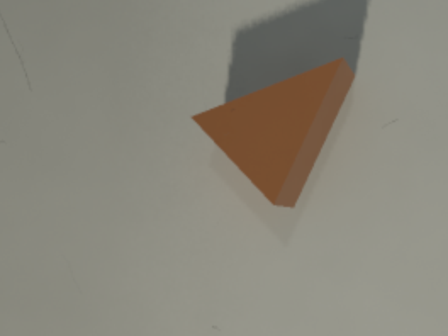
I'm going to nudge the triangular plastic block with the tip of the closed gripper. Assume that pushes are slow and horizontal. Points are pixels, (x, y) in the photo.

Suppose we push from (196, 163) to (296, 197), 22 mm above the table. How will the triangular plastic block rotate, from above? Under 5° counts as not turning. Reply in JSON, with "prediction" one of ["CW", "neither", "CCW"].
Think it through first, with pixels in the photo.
In the photo, it goes mostly right.
The center of mass is at (280, 132). Projected to the push's height, it's at (273, 128).
The push's line passes below the center of mass.
Pushing right, below the center of mass, turns it counterclockwise.
Answer: {"prediction": "CCW"}
